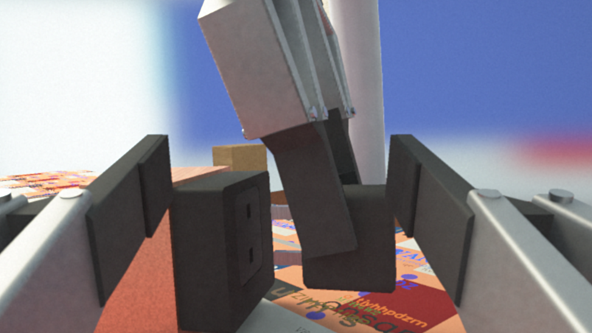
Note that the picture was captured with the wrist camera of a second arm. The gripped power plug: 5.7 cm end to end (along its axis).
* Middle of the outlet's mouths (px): [249, 233]
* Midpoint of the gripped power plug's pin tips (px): [272, 234]
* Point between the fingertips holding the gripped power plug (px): [341, 240]
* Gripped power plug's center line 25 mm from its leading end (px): [324, 235]
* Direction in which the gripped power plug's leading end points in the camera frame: [-0.96, 0.02, 0.28]
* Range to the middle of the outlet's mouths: 21.9 cm
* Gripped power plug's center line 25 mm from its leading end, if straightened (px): [324, 235]
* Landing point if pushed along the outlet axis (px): [249, 234]
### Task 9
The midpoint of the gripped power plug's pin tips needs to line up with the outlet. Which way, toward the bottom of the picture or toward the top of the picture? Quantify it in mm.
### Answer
0 mm
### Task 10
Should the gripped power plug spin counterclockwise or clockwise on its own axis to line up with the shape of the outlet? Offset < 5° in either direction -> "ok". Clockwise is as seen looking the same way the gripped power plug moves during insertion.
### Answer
ok
